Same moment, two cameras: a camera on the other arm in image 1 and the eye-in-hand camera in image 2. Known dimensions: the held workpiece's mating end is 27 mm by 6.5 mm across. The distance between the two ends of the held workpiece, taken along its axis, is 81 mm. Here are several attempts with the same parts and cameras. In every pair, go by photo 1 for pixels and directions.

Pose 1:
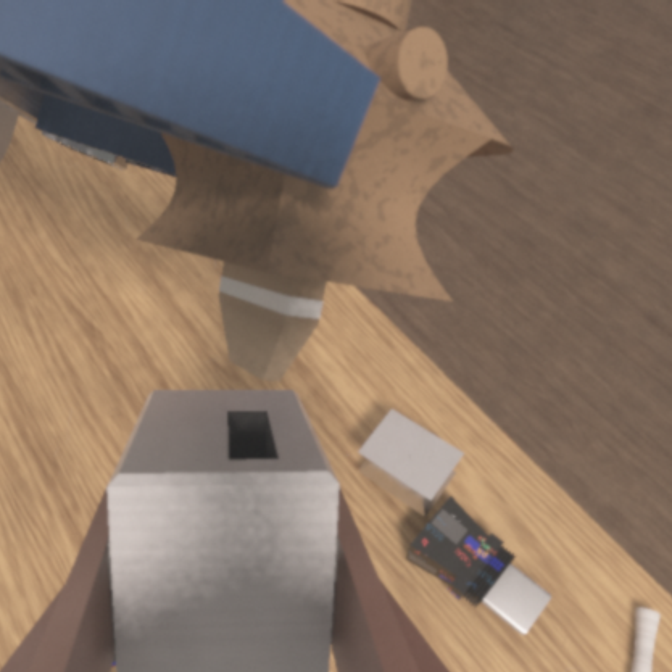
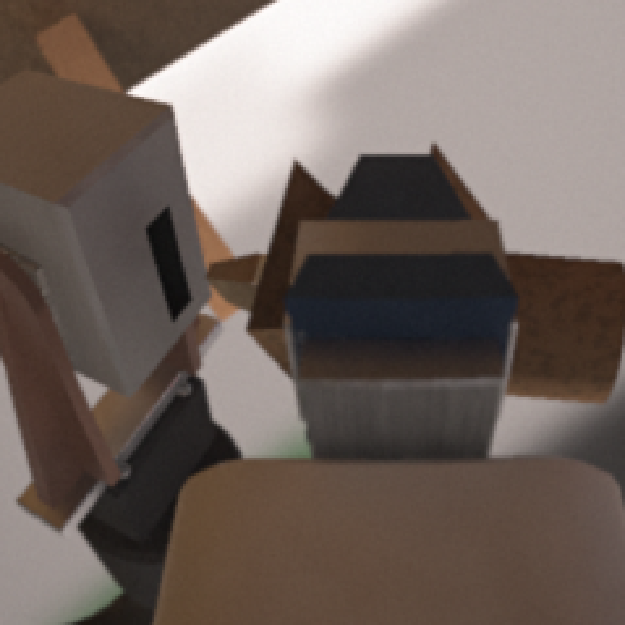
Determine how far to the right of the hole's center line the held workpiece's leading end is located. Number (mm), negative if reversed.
0
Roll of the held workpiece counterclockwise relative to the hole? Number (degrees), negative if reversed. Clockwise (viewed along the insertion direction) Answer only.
24
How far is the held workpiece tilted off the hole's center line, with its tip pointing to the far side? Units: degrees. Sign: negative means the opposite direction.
-1
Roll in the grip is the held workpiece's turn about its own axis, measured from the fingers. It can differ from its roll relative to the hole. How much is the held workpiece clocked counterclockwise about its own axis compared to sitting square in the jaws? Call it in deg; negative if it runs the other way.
24
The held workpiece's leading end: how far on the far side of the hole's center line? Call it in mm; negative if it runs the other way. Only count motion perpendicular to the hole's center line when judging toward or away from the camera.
0
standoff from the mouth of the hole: 12 mm

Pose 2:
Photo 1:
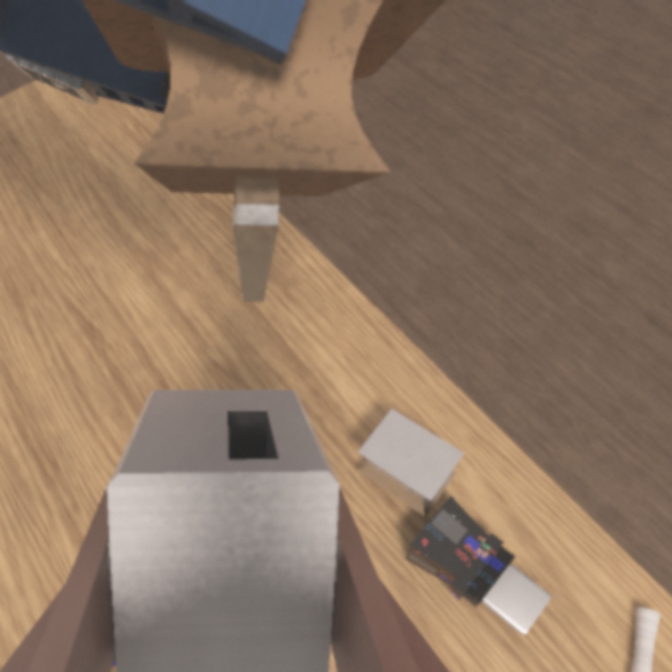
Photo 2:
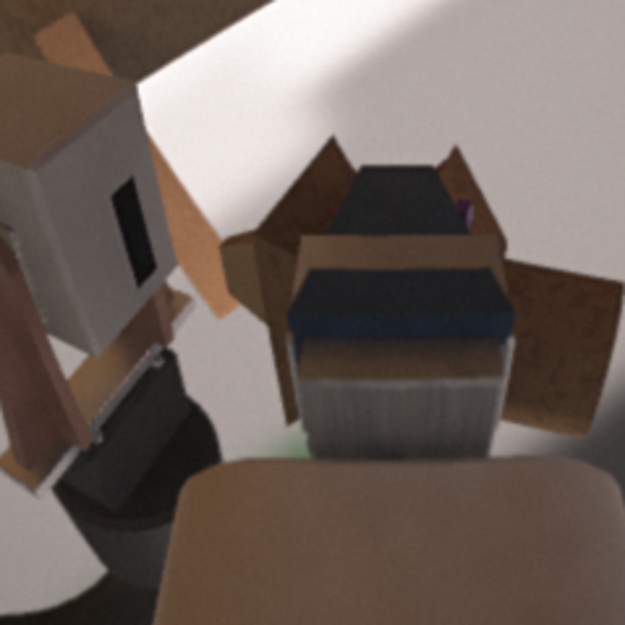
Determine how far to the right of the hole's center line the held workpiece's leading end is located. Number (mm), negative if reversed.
0
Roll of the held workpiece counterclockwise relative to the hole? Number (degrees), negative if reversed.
0
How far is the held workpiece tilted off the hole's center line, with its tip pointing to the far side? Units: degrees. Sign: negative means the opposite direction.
0
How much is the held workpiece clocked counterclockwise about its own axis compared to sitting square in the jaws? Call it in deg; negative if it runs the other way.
0
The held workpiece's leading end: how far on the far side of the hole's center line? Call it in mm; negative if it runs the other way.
0
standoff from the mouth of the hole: 26 mm

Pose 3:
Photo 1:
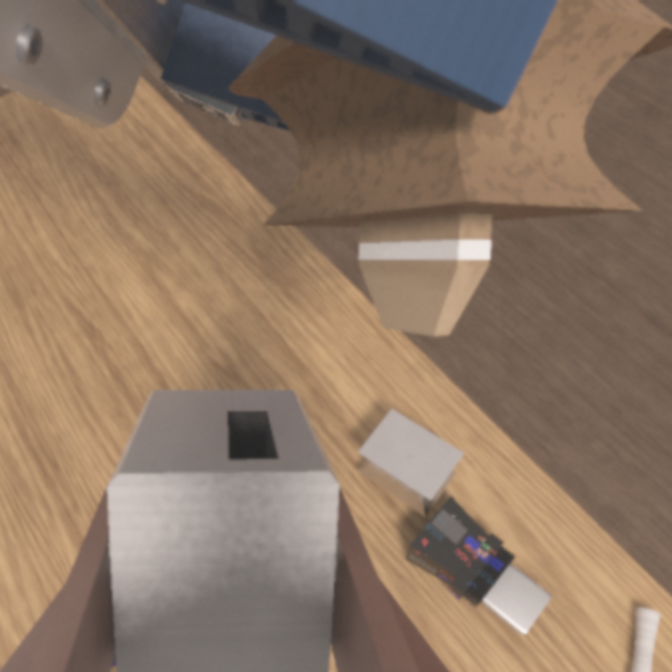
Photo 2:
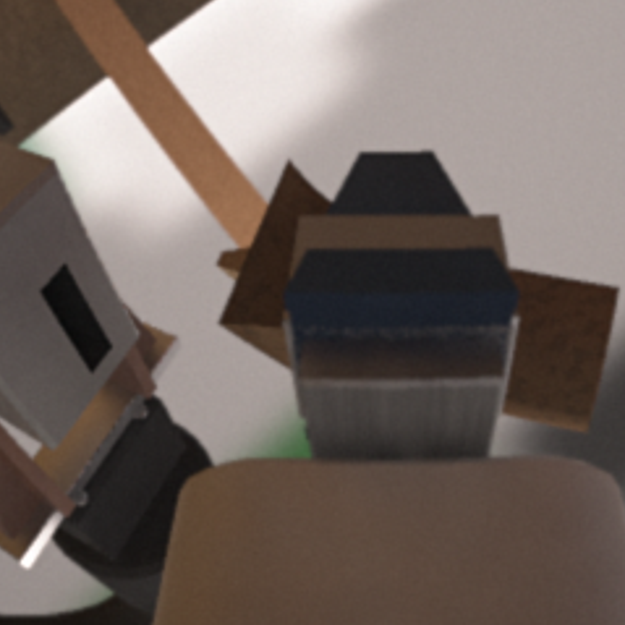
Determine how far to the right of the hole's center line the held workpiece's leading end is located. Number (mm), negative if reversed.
30
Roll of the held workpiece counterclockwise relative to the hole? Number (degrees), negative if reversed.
22
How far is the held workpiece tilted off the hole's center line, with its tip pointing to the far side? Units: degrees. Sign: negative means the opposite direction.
-2
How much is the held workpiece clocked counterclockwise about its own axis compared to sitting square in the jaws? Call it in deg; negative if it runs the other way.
28
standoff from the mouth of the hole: 21 mm

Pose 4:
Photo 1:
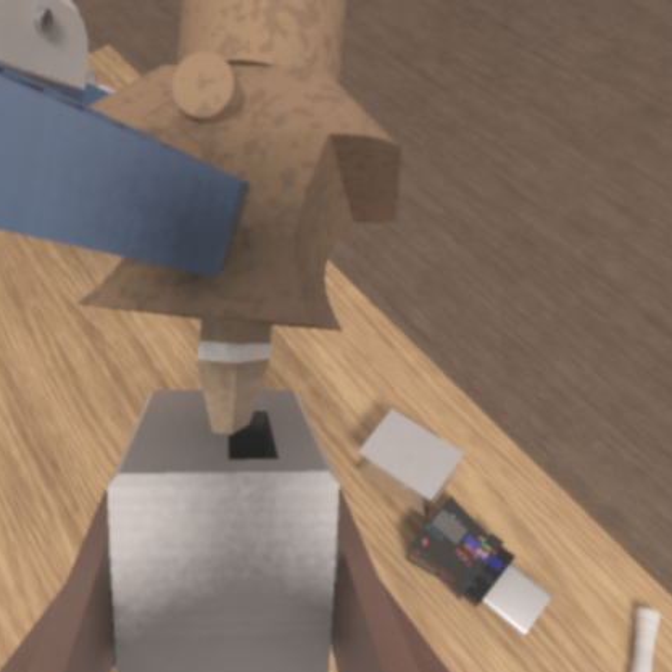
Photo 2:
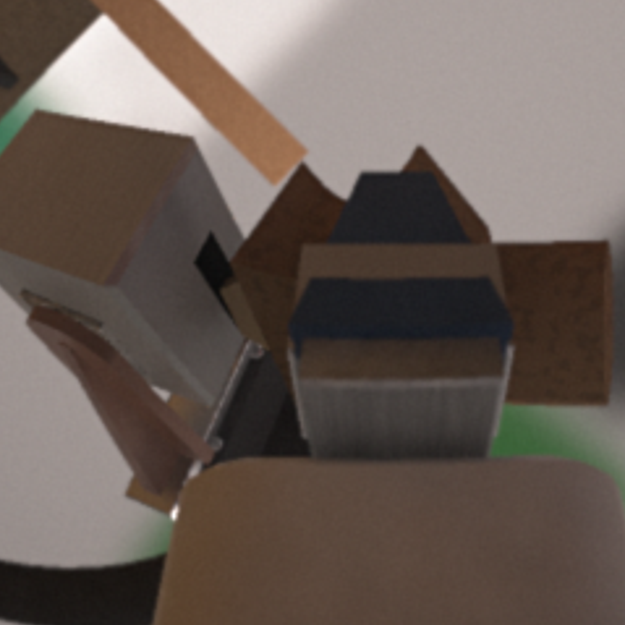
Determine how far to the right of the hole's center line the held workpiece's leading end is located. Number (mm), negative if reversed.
-3
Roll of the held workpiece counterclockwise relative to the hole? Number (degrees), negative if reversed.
-16
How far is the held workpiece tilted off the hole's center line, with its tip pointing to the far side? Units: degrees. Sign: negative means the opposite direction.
-9
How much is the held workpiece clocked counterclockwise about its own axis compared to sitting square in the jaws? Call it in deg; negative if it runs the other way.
0
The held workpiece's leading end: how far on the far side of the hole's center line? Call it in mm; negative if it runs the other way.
-5
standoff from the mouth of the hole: 2 mm

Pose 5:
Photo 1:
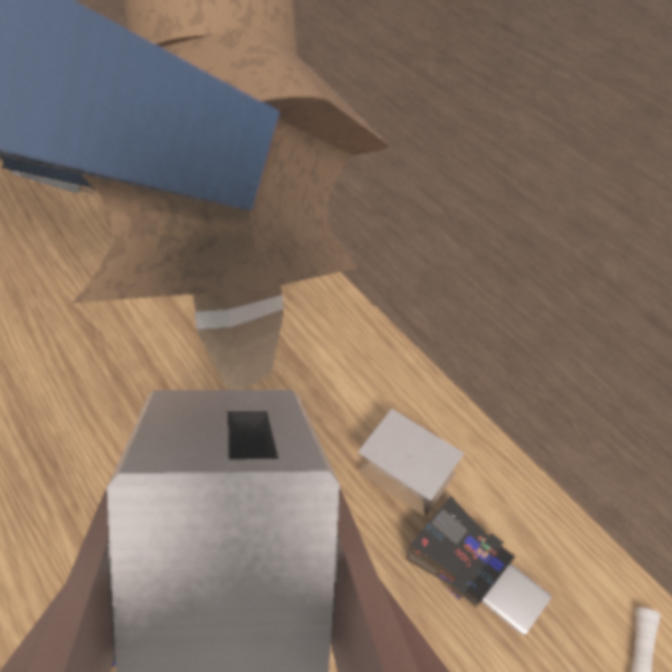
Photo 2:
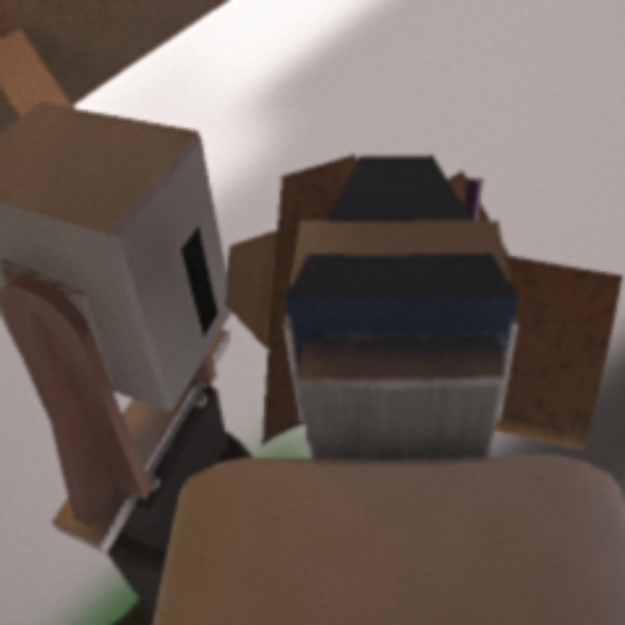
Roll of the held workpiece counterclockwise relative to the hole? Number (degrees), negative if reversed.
-25
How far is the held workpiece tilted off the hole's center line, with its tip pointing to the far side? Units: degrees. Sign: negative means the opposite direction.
-2
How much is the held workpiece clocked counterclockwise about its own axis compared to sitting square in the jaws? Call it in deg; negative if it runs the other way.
-25
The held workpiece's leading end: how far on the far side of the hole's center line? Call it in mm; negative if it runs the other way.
6
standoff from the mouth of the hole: 9 mm

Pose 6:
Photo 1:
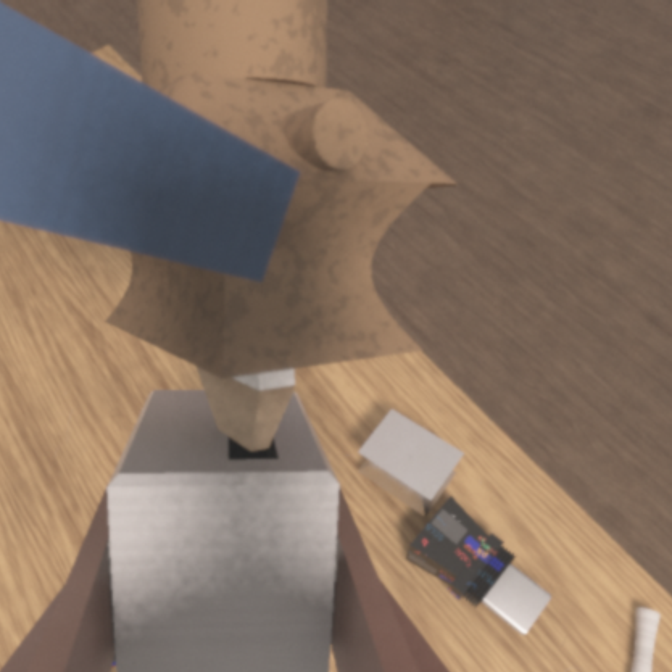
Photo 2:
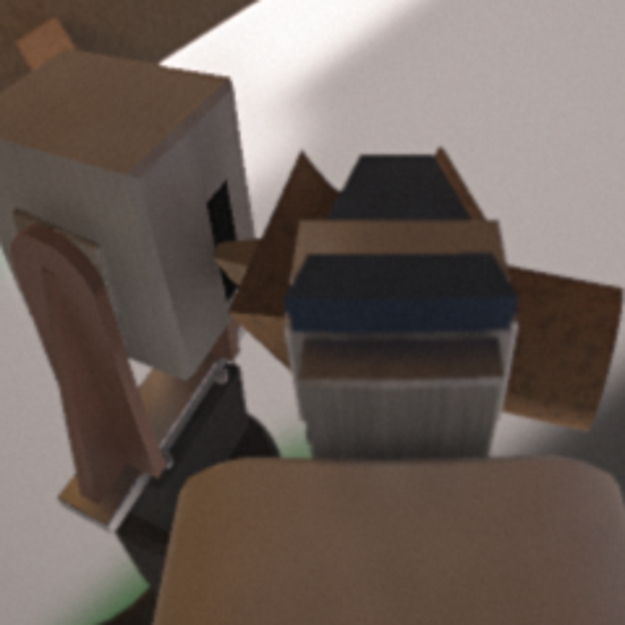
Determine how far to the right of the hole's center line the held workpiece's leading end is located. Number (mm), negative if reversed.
-2
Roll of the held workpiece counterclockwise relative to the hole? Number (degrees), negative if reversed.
25
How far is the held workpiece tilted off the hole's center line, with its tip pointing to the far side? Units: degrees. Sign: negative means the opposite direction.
0
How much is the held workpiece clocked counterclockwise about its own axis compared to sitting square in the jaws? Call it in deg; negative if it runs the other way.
25
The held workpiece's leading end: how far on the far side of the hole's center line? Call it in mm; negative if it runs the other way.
-4
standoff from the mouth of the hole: 0 mm
